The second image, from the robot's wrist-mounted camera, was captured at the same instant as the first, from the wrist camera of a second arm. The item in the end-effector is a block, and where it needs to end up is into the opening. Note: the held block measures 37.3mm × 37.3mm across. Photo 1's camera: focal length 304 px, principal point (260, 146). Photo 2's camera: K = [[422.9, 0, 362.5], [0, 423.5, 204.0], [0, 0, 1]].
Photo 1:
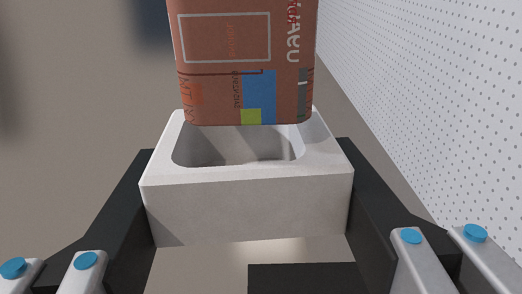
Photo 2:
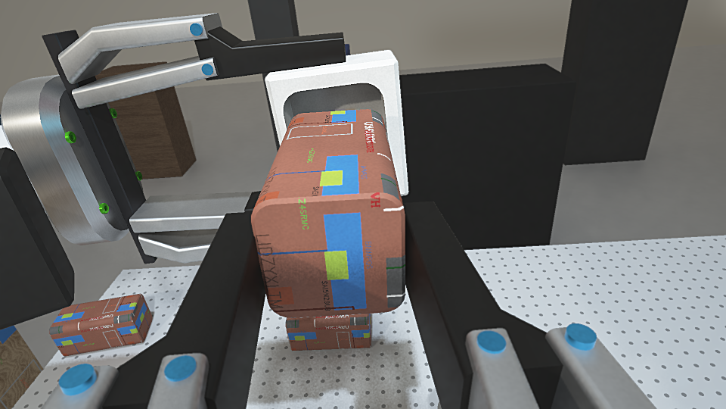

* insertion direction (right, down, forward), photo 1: [0.03, 0.88, 0.48]
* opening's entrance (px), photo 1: (238, 133)
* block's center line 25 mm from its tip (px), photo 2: (337, 181)
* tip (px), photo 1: (249, 102)
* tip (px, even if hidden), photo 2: (339, 155)
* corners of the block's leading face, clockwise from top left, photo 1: (205, 87), (297, 84), (310, 124), (185, 126)

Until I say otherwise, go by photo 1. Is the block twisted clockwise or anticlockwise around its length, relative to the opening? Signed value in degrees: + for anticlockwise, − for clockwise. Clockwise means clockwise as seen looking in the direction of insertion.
-4.0

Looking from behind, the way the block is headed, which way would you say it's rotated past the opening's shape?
Clockwise.

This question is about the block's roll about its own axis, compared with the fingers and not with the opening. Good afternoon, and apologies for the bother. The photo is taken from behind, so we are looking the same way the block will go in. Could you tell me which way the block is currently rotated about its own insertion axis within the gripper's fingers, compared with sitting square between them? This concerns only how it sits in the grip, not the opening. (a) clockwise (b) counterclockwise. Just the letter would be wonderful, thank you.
b

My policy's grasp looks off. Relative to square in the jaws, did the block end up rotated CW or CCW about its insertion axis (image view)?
CCW
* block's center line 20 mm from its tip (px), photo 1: (246, 39)
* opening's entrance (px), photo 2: (338, 136)
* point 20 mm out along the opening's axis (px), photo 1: (234, 76)

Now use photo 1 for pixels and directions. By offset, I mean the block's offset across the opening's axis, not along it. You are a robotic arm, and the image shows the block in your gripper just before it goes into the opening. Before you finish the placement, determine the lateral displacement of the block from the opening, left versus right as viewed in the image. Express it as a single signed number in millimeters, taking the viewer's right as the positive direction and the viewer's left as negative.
+4.3 mm
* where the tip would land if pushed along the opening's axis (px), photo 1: (251, 132)
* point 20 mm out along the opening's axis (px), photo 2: (337, 153)
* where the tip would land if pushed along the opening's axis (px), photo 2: (339, 146)
